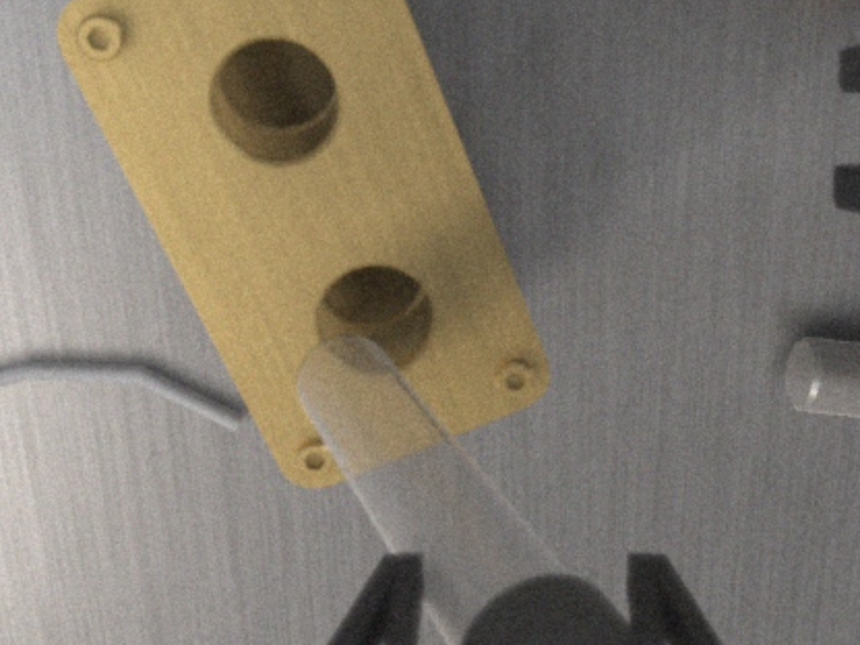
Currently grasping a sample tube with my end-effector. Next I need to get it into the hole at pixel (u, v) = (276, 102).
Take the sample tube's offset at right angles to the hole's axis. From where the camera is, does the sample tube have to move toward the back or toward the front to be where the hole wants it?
front
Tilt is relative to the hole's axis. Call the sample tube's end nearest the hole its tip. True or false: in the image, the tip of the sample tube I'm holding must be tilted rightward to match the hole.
True
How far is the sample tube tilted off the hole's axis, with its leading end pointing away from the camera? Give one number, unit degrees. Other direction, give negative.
2
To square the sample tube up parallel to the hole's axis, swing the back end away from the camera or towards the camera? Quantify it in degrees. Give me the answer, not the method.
away, 2°
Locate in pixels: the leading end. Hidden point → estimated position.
(341, 377)
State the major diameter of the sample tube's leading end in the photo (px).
88 px
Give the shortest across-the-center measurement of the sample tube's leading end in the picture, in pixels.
77 px
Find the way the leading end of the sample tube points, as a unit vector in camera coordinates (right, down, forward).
[-0.39, -0.35, 0.85]
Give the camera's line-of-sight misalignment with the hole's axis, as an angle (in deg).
13°
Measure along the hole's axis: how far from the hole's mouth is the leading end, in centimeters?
Hard to tell when looking along the axis: probably 0.00 to 1.30 cm. A look from the side would settle it.
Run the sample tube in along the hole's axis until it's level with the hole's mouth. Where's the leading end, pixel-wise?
(340, 355)
